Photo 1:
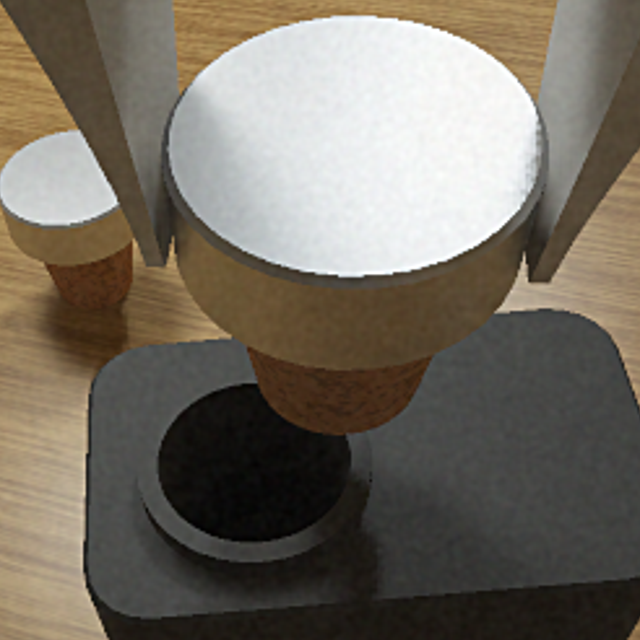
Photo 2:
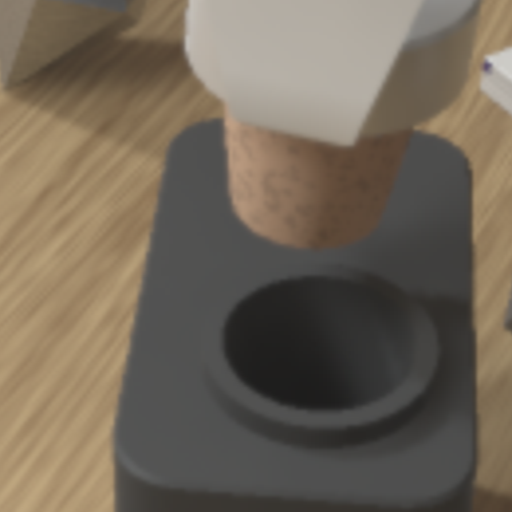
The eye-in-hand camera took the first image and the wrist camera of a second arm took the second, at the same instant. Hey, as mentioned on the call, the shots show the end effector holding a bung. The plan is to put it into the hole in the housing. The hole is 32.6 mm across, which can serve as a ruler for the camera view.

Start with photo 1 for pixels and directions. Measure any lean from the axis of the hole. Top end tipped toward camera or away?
toward
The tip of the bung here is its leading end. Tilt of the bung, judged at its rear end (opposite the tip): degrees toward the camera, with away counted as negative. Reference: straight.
3.7°
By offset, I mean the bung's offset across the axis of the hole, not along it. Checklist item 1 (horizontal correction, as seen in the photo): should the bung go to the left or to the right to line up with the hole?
Left
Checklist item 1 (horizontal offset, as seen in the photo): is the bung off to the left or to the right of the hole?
Right
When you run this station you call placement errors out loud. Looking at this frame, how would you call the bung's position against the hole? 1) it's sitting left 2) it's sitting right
2
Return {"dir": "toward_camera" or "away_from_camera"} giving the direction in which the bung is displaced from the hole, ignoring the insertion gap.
{"dir": "away_from_camera"}
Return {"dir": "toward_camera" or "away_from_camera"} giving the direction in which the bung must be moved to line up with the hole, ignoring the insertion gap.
{"dir": "toward_camera"}
